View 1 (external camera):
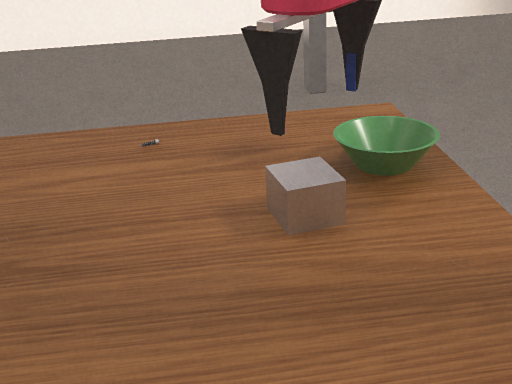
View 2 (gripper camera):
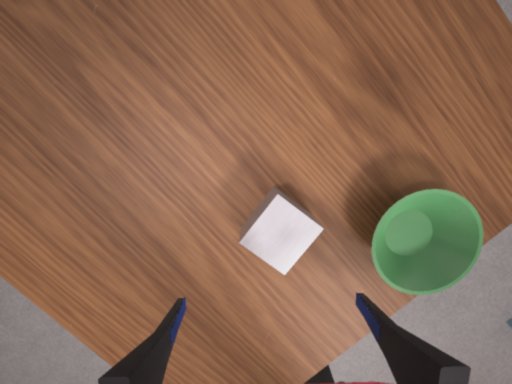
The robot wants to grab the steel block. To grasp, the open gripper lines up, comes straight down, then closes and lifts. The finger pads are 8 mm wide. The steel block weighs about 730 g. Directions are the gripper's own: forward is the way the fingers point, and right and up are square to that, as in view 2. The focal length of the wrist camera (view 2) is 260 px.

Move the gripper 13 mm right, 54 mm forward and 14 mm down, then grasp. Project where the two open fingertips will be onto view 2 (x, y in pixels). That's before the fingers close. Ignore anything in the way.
[219, 277] and [345, 274]

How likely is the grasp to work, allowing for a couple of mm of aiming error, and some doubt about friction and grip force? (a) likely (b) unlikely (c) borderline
b

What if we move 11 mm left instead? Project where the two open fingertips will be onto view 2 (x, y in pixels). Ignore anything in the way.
[168, 303] and [338, 298]

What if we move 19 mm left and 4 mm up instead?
[154, 298] and [325, 293]

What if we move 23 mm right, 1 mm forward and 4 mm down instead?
[223, 307] and [391, 302]

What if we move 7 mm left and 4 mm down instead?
[175, 308] and [344, 303]
